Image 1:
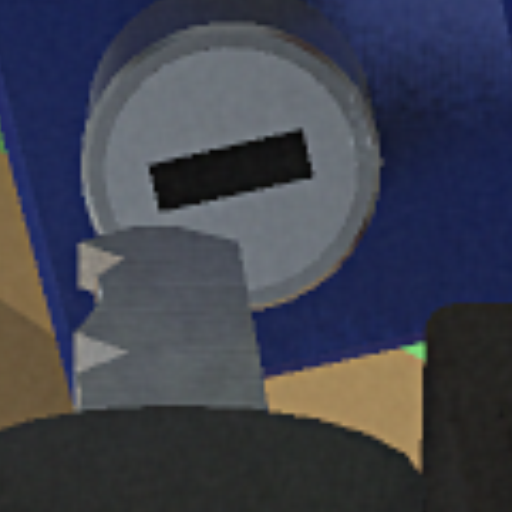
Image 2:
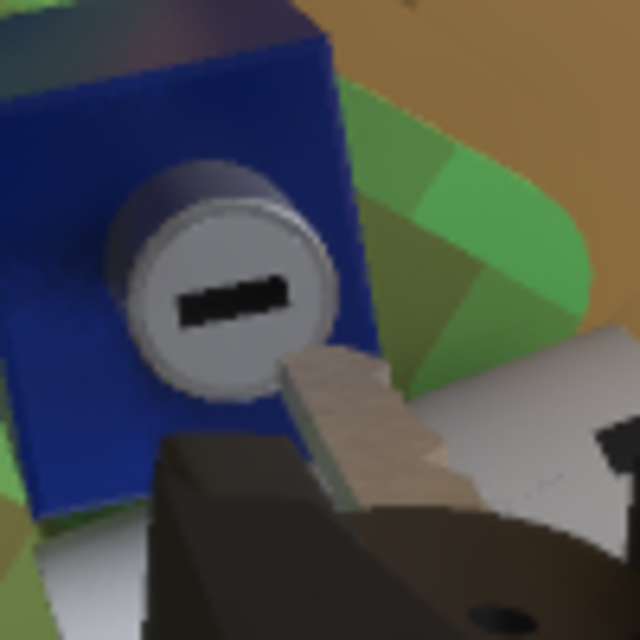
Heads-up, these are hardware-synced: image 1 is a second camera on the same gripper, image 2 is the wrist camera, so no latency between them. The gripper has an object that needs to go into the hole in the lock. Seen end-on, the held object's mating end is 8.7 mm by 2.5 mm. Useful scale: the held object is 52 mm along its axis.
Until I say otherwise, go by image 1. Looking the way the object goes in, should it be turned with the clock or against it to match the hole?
Against it
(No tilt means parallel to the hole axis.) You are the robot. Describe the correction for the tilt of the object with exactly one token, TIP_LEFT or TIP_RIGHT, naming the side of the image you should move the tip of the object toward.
TIP_RIGHT
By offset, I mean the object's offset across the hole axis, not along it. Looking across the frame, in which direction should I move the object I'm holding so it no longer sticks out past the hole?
To the right.
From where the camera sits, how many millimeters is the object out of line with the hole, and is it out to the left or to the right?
4.2 mm, to the left
